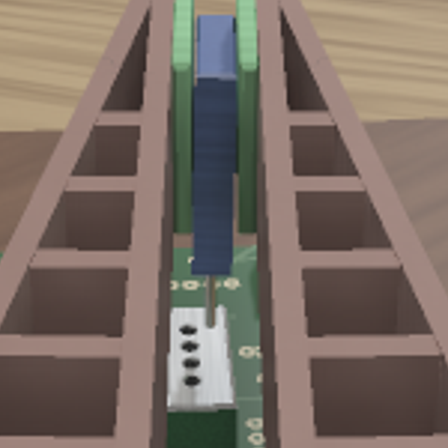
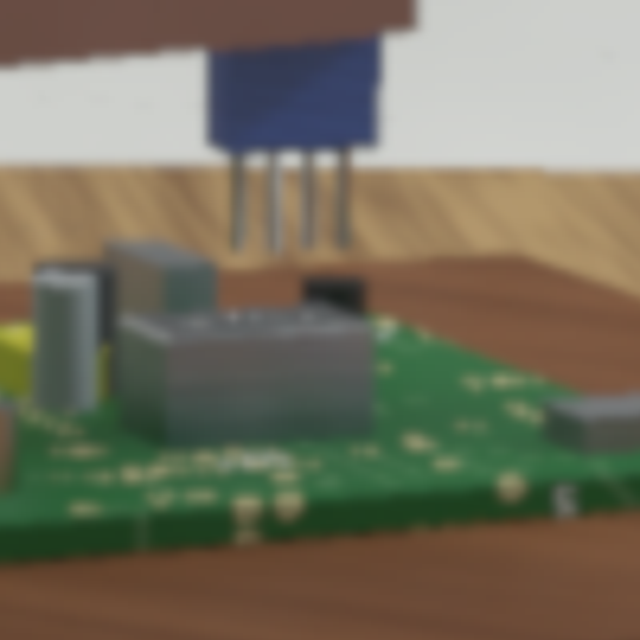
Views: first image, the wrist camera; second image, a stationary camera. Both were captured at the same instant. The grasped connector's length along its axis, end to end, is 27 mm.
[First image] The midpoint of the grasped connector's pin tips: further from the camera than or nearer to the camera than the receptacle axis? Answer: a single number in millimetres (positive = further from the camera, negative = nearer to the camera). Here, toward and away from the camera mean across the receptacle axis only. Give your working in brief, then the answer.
The first image: tip at (210, 299), receptacle at (190, 354)
The second image: tip at (290, 250), receptacle at (247, 319)
Let g be the gap along the axis, d the offset away from the first image's camera, and s the offset to the right in the first image
s ≈ 1.9 mm
In the first image it looks 5.1 mm out along the axis: 0.78 g + 0.63 d - 0.01 s = 5.1
In the second image it looks 2.8 mm across the axis (right is positive): 0.92 d + 0.4 s = 2.8
Solving: g = 4.8 mm, d = 2.2 mm
So: 2.2

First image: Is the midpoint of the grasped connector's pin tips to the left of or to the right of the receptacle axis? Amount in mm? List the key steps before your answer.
Tip at (210, 299), receptacle at (190, 354)
Gap along the axis ≈ 4.8 mm
Pushed straight in, it lands at (210, 339)
Its miss has a component of 20.2 px to the right
Scale that way ≈ 10.59 px/mm
Offset = 20.2 / 10.59 = 1.9 mm
So: 1.9 mm right

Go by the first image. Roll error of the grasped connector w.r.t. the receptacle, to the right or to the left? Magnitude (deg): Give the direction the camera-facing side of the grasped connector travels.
3° left

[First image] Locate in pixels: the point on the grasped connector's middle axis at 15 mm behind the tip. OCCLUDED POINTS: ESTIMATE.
(213, 165)

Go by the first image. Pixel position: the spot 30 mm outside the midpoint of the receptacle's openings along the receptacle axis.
(187, 77)

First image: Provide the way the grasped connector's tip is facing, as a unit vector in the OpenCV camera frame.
[-0.02, 0.92, 0.39]

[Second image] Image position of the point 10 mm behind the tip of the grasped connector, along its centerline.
(293, 98)

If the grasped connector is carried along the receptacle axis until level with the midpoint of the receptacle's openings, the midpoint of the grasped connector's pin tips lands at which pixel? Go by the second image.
(289, 322)
